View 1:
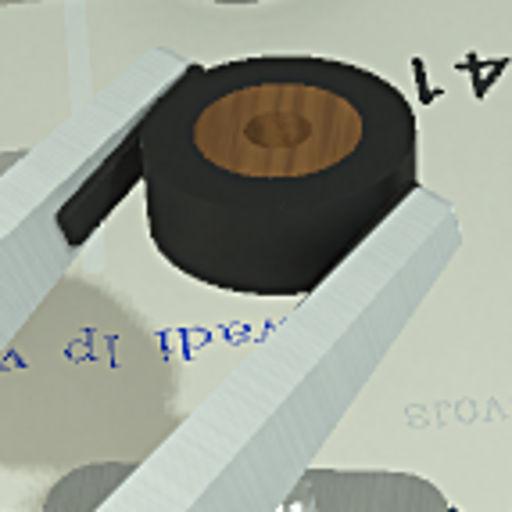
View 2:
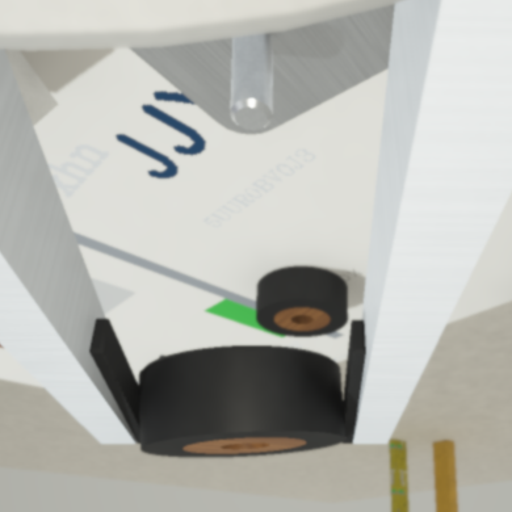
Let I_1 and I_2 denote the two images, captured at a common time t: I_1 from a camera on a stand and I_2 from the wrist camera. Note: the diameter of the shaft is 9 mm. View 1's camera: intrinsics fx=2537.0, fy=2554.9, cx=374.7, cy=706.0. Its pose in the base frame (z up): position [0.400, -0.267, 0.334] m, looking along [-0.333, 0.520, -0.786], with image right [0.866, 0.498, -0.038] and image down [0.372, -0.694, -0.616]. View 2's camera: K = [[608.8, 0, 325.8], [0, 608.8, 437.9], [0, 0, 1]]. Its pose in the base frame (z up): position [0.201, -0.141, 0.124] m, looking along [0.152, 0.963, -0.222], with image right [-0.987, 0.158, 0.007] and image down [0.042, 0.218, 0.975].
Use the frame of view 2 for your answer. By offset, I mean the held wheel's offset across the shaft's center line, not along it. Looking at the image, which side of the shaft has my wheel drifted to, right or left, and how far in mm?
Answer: Left, 0.7 mm

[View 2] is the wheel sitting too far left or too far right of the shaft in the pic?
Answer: too far left

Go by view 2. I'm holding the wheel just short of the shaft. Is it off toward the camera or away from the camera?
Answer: It's off away from the camera.

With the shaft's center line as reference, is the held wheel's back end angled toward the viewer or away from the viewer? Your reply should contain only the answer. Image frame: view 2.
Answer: Away

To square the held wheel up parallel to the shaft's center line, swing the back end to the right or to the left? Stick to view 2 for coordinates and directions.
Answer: Left

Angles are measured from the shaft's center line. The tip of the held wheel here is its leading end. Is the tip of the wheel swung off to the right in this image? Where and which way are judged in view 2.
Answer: No.
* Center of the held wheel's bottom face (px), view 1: (283, 218)
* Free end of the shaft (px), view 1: (286, 490)
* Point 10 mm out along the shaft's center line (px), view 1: (282, 447)
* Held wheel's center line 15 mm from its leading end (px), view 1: (278, 130)
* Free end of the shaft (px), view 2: (251, 118)
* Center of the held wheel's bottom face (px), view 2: (241, 372)
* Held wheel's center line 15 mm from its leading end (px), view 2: (245, 445)
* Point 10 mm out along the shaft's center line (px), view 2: (250, 159)
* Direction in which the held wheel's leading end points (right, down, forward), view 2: [-0.07, -0.99, 0.12]
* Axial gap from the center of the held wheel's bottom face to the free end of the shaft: 56.5 mm
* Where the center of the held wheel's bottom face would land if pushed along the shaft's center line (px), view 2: (247, 130)
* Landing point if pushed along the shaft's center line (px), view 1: (305, 481)

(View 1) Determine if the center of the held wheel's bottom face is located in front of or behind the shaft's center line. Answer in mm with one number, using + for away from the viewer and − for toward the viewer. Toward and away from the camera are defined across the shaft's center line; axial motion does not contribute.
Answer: 1.6

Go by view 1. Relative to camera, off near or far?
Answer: Far
